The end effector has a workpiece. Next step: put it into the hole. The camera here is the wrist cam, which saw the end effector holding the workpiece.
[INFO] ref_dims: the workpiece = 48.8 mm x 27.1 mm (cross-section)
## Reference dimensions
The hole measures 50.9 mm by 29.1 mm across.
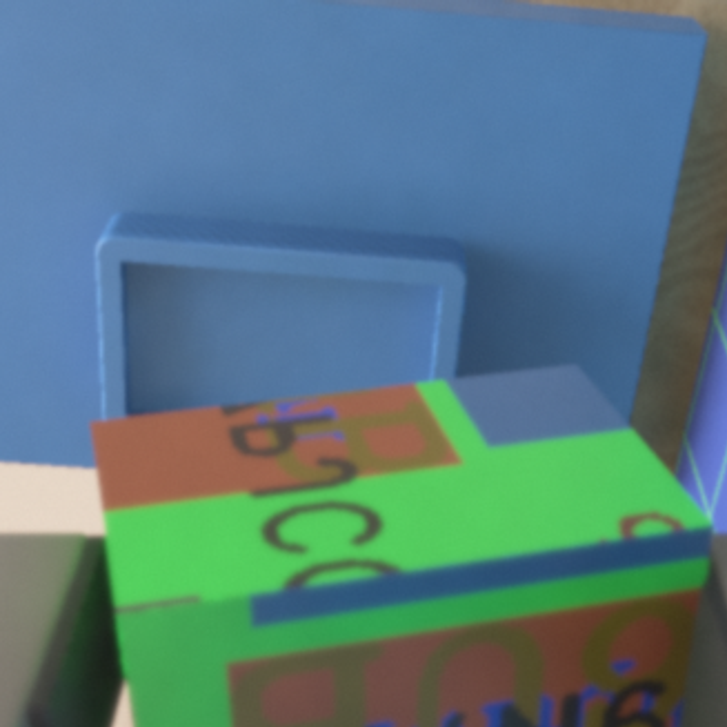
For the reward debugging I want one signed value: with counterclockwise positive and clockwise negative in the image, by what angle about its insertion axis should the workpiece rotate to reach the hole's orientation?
-5°
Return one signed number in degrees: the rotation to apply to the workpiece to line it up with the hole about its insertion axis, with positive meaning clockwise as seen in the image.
5
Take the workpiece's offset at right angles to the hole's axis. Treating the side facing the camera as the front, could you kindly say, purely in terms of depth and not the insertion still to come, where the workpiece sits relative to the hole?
In front of it
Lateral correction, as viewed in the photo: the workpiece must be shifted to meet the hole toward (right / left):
Left
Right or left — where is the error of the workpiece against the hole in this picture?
Right
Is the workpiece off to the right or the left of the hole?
It's off to the right.
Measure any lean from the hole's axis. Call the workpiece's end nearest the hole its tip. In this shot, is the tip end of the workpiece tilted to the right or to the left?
It's tilted to the left.
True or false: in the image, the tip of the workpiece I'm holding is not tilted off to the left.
False
